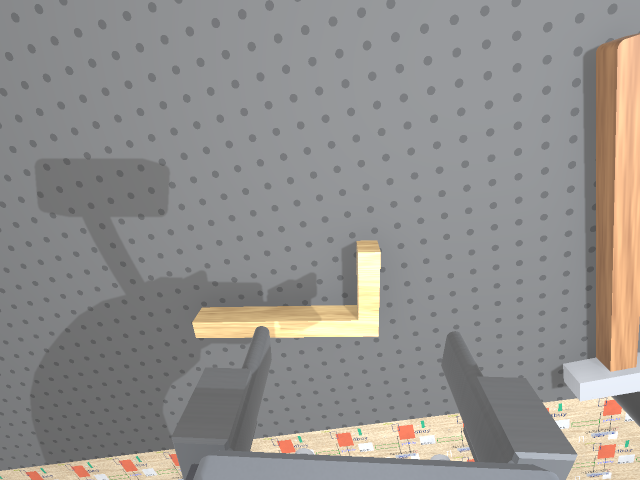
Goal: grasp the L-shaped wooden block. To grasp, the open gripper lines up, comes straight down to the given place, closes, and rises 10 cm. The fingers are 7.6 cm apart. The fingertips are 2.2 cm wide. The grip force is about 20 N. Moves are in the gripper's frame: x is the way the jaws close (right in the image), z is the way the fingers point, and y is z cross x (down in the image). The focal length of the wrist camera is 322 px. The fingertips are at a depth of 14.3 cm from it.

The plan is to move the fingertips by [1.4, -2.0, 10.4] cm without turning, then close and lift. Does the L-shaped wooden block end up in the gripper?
No

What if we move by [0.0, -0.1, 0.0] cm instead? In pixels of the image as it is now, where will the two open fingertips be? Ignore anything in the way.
[270, 343] and [443, 348]

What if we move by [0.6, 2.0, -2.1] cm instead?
[277, 418] and [466, 425]

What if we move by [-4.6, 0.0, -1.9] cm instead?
[148, 374] and [338, 380]

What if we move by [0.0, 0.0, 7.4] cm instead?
[292, 265] and [408, 268]
